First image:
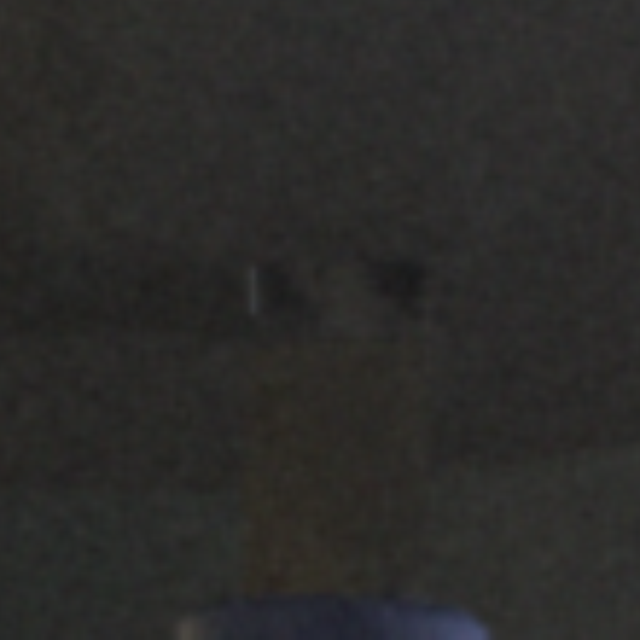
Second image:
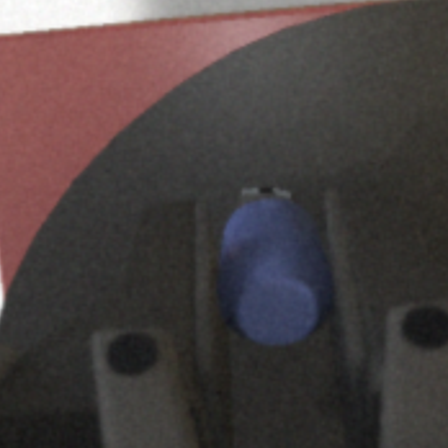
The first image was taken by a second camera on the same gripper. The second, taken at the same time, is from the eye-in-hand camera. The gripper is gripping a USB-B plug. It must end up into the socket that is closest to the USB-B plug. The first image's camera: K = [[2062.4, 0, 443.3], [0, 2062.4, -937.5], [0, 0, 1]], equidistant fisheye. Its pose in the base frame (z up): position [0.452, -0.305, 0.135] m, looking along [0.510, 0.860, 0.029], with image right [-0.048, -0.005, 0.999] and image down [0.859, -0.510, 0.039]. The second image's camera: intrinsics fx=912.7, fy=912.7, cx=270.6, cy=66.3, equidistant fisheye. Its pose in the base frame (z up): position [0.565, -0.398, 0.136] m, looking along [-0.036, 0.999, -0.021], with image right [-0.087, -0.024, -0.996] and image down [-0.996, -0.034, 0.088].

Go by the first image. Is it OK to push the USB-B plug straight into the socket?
Yes. It's lined up and straight, so guide it straight in.
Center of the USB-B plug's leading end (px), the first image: (338, 372)
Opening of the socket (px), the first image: (341, 300)
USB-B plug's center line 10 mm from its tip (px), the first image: (334, 583)
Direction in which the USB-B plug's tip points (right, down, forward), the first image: [-0.01, -0.51, 0.86]
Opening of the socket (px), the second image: (268, 215)
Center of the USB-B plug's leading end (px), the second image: (269, 219)
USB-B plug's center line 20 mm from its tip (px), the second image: (272, 252)
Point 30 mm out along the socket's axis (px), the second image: (274, 265)
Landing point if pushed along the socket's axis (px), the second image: (268, 215)
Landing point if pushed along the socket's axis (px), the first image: (340, 300)
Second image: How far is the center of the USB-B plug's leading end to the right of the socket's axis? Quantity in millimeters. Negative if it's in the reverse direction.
0
